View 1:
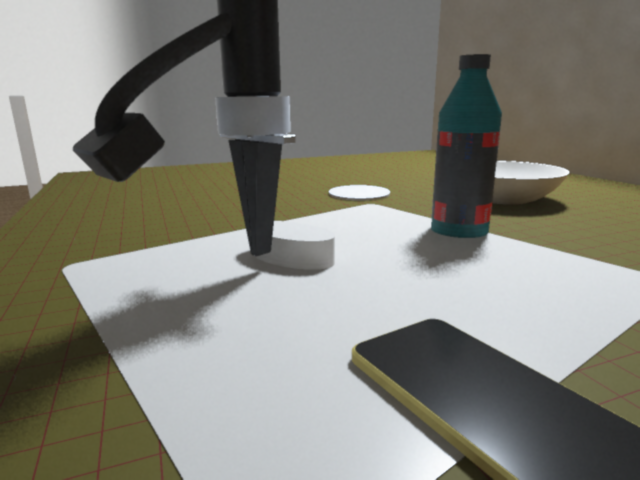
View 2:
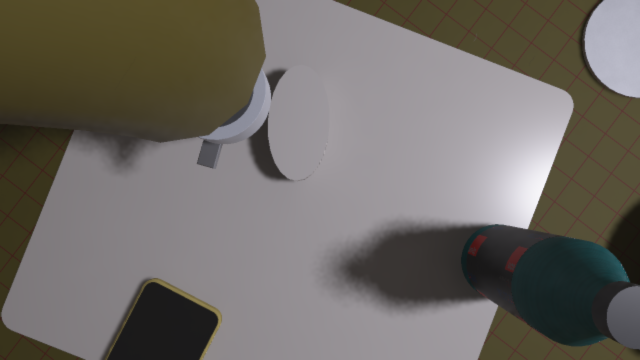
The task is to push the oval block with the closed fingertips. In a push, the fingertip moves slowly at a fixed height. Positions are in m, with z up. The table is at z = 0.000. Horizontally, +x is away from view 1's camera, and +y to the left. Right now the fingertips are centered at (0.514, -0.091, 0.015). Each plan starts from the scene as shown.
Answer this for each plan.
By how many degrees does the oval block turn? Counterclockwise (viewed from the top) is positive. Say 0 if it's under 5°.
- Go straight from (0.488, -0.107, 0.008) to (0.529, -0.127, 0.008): 21
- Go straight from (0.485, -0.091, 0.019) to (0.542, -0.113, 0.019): 0
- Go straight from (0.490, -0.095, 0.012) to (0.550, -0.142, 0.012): 49
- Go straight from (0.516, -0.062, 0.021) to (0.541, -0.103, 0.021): 0
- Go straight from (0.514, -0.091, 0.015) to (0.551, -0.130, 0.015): 28
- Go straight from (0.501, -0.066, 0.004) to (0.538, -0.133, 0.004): 39
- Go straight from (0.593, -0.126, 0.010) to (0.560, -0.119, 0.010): 0
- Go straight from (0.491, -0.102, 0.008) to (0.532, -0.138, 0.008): 33
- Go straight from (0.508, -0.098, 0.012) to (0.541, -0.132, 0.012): 39
